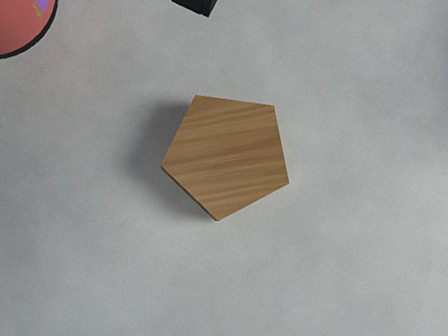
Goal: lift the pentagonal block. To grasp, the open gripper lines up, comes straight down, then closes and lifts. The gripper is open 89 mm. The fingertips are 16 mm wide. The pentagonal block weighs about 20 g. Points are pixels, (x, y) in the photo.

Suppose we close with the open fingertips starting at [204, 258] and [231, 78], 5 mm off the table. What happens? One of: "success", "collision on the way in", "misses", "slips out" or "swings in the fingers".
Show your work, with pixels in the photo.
Way in: clear.
The fingers overlap it by 9 mm from their tips.
Width at the pads: 56 mm
Once gripped, the pads press on it head-on.
Weight: about 20 g
Center of mass: [225, 155], 4 mm horizontally from the middle of where it's gripped
The pads can hold that.
Answer: success
